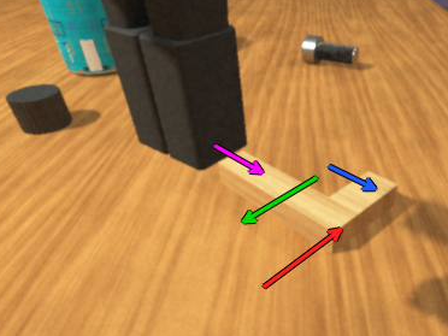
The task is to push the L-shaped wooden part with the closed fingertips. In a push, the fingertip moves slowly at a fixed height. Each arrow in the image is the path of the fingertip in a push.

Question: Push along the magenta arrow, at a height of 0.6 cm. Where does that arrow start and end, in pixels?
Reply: From (215, 146) to (261, 171)

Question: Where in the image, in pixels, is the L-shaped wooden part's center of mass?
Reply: (304, 197)

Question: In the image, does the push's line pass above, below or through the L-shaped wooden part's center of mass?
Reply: Through it

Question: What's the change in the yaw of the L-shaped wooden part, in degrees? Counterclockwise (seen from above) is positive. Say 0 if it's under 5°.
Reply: 0
